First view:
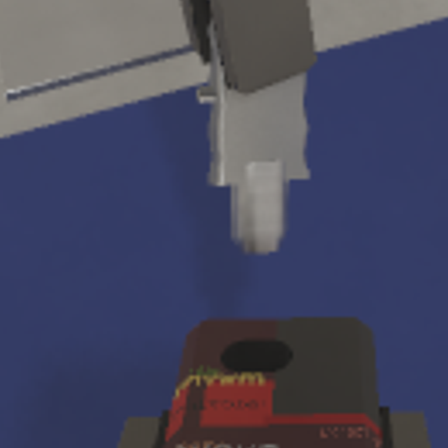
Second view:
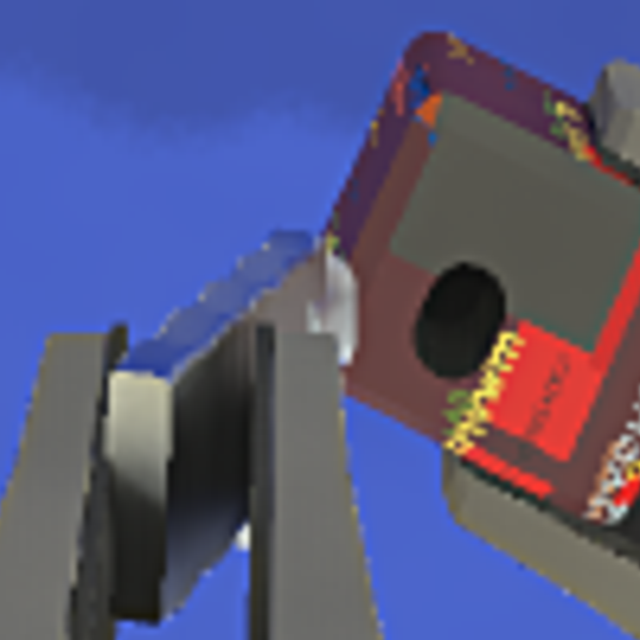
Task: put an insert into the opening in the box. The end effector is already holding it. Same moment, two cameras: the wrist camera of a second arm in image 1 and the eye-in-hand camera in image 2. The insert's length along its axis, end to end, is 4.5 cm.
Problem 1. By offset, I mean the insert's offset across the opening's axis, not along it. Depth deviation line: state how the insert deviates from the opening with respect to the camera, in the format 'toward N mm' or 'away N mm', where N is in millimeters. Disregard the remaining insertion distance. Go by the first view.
away 13.0 mm
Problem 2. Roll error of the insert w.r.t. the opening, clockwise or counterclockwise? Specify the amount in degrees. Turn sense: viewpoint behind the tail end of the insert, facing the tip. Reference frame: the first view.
Counterclockwise, 26°
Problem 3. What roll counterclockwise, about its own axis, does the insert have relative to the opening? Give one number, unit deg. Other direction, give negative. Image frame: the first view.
26
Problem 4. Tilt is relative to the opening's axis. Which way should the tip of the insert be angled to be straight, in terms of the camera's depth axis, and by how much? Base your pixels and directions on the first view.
Away from the camera, 20°
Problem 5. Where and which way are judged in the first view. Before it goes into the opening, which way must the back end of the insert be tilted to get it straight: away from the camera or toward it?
The back end must be tilted 20° toward the camera.
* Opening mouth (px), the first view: x=256, y=355
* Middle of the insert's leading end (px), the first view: x=259, y=250
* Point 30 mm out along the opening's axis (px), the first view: x=250, y=155
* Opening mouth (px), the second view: x=459, y=321
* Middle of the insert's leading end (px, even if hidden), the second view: x=332, y=300
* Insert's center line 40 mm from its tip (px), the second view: x=161, y=470
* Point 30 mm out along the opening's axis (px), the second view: x=489, y=517
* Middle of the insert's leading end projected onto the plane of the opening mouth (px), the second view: x=331, y=256
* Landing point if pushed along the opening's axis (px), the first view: x=260, y=301
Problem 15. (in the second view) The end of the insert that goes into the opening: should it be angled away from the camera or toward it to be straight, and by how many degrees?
Toward the camera, 11°
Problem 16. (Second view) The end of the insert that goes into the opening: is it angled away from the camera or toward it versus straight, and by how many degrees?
Away from the camera, 11°
